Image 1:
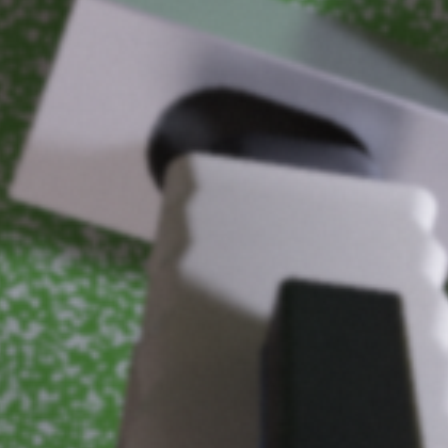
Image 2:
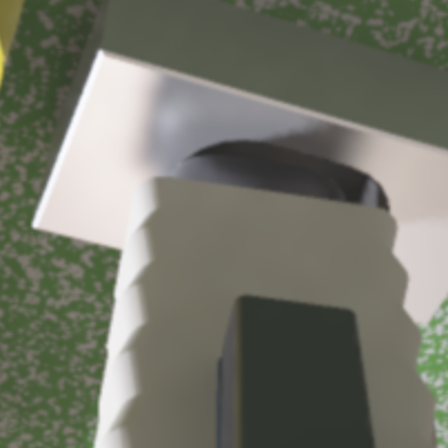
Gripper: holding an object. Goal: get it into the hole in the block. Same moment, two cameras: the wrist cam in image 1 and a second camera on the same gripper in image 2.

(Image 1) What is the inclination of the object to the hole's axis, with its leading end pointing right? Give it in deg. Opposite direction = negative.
-0.5
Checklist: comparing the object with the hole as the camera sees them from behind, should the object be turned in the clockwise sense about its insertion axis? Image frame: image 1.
Yes
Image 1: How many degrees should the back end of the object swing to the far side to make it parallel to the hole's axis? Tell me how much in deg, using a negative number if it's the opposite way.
-6.1
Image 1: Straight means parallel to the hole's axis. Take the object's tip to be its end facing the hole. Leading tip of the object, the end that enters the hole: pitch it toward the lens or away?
Away
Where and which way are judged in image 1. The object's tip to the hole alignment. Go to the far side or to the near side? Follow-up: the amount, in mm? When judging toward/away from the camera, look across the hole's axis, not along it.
Near side, 1.8 mm
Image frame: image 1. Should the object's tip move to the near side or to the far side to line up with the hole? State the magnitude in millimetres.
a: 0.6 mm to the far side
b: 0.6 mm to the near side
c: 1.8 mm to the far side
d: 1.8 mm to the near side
d
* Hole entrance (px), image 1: (260, 167)
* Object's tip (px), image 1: (288, 181)
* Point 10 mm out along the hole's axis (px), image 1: (259, 204)
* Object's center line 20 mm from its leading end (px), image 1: (290, 275)
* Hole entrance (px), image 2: (280, 206)
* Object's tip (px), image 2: (253, 202)
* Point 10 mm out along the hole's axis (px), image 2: (283, 254)
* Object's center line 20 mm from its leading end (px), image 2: (255, 294)
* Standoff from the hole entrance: 1.1 mm
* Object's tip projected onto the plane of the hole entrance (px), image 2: (252, 197)
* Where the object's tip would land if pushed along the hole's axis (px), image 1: (288, 177)
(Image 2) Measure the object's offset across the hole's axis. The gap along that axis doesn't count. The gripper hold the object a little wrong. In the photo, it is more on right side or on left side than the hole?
Left side
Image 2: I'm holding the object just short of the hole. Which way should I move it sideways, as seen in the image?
Right.
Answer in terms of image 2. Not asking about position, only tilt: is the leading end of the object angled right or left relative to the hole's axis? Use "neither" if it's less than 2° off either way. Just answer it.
neither
